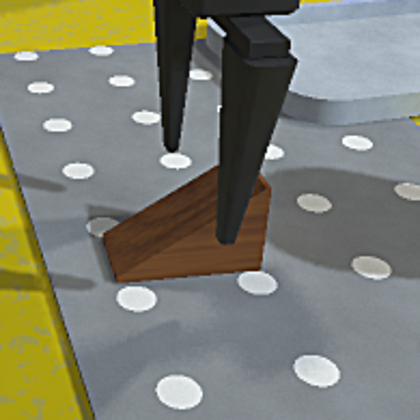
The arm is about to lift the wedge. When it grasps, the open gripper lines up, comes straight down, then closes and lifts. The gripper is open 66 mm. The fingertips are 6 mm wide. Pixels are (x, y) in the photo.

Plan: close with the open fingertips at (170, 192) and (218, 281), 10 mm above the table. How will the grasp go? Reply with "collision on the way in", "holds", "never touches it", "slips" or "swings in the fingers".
holds
